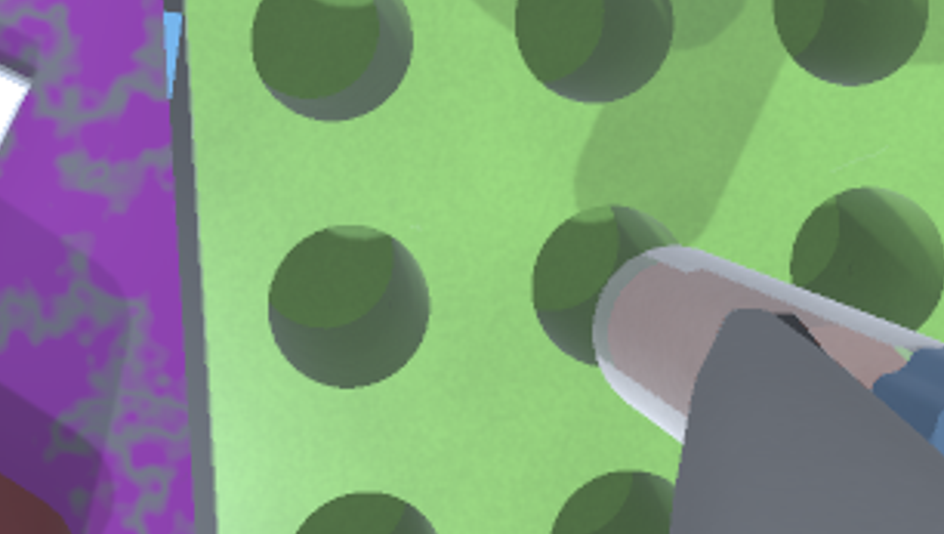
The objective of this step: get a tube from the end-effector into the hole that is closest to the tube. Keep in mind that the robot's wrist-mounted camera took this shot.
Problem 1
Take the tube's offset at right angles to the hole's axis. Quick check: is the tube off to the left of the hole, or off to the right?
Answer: It's off to the left.
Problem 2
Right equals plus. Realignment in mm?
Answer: 1 mm
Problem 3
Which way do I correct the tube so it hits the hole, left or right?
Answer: right
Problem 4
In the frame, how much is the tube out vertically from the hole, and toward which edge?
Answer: 1 mm, toward the top edge
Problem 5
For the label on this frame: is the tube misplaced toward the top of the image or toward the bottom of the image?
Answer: Top
